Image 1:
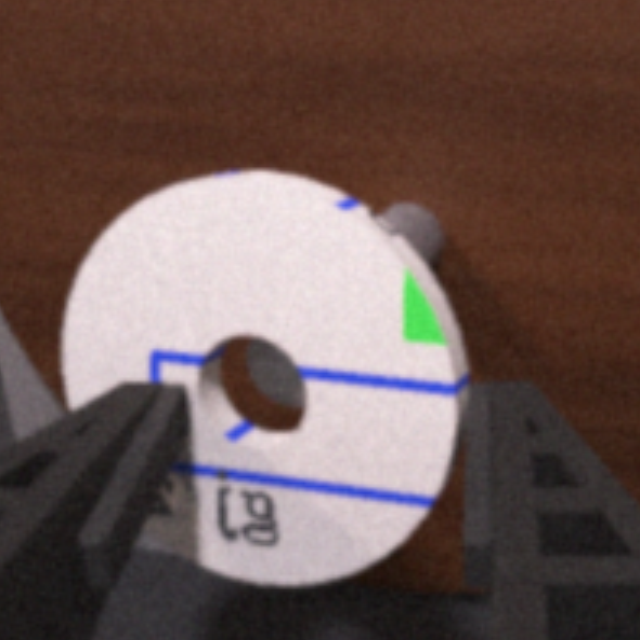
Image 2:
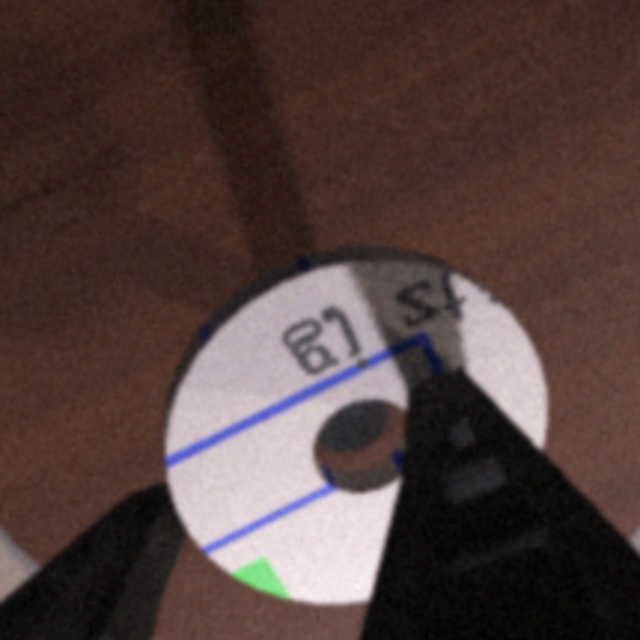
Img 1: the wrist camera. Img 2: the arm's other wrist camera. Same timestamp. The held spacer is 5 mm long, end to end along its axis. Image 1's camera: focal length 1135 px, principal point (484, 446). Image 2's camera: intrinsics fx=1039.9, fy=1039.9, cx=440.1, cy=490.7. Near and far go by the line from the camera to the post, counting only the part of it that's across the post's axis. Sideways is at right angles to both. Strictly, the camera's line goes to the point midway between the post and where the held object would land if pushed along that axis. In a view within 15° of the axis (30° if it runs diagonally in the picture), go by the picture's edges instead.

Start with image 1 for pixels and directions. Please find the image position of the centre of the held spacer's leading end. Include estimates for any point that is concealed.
(272, 379)

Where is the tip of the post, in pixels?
(288, 366)

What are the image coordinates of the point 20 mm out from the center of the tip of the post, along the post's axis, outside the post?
(206, 455)

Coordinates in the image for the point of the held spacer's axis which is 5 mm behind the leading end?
(251, 392)

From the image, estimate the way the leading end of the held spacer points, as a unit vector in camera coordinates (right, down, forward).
[0.25, -0.32, 0.92]

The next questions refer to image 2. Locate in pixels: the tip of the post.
(348, 414)

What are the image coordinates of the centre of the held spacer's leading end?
(355, 426)

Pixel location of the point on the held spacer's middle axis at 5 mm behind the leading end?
(366, 447)

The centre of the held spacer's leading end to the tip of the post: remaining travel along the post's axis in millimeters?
3.9 mm

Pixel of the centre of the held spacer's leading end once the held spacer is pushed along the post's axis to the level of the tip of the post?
(350, 415)

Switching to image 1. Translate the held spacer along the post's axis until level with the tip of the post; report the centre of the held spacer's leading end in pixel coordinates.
(286, 364)

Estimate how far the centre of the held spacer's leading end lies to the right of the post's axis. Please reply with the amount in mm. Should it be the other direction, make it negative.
-0.4

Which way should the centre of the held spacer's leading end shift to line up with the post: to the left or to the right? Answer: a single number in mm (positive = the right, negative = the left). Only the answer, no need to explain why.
+0.4

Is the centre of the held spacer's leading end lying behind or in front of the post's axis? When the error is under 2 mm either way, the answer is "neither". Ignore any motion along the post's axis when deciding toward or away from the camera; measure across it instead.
neither

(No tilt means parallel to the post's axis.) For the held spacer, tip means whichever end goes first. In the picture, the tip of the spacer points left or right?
right

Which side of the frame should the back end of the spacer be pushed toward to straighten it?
Right

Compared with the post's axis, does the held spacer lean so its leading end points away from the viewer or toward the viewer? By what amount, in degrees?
Away, 7 degrees

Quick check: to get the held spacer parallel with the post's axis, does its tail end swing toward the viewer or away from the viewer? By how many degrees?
Away, 7 degrees

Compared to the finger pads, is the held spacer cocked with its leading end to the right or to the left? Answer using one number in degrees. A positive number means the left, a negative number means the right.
-14
